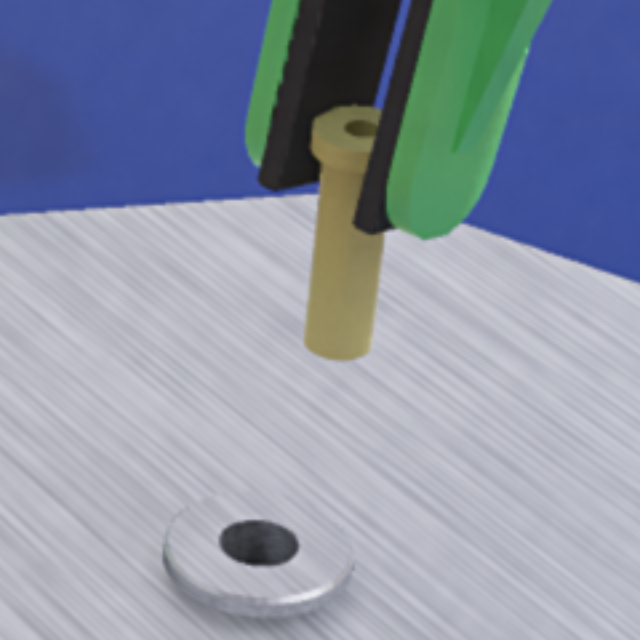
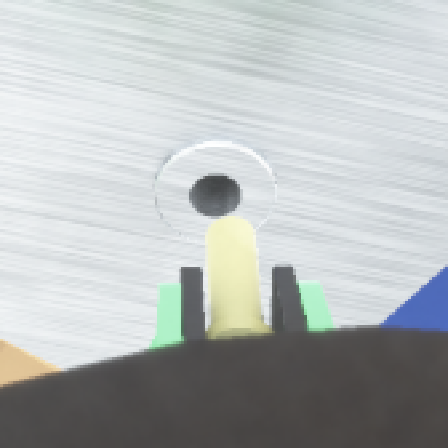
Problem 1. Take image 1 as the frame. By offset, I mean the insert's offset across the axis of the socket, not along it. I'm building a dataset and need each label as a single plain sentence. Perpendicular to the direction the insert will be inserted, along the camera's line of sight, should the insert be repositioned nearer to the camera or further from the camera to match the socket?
It should be repositioned nearer to the camera.

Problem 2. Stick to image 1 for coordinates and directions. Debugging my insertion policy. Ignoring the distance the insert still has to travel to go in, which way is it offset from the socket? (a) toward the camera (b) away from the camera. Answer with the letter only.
b

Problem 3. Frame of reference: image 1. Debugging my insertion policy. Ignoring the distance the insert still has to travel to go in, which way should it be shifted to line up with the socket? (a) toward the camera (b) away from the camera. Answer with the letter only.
a

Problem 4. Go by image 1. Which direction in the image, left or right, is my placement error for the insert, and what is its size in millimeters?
Right, 5.1 mm

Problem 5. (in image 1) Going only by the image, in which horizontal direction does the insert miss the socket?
Rightward

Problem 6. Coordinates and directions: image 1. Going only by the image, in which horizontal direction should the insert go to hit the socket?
Leftward
